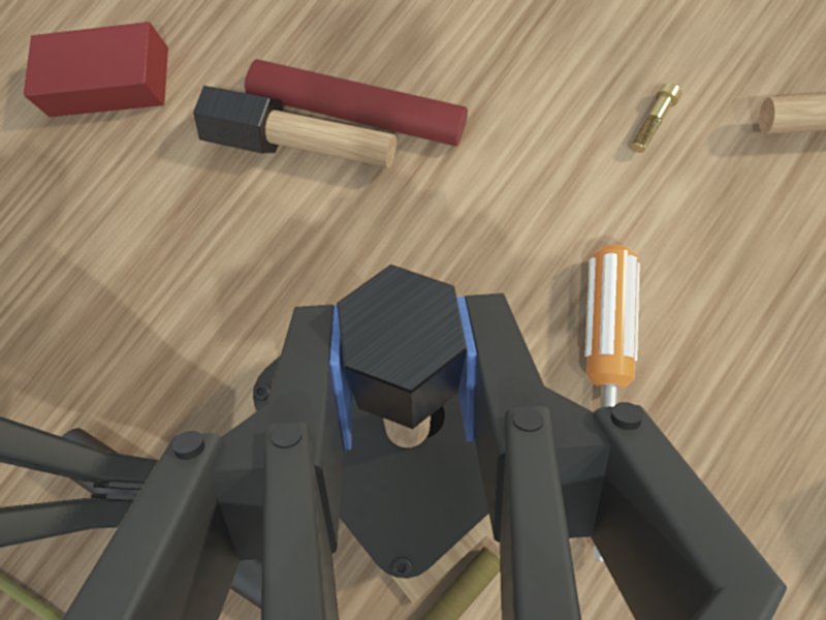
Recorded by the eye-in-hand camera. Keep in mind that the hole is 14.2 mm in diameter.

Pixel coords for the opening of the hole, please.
(422, 415)
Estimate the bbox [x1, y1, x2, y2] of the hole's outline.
[399, 392, 445, 438]
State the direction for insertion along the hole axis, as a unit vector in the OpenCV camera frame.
[0.12, 0.24, 0.96]
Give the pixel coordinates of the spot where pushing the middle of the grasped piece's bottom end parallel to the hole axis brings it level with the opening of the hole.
(408, 426)
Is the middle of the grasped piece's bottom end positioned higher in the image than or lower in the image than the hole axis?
Lower
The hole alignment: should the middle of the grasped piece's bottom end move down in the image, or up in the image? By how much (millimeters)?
3.2 mm up
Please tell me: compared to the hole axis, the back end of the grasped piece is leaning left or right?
Right
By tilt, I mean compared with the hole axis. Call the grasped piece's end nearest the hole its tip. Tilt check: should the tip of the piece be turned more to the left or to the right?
right
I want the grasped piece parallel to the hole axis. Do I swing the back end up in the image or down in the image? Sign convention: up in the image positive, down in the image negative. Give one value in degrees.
-8
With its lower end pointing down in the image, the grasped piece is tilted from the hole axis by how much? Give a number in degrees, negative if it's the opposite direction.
8
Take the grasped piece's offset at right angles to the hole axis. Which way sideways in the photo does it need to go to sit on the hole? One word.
right
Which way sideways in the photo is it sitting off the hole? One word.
left
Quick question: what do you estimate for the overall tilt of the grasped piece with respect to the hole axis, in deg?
10
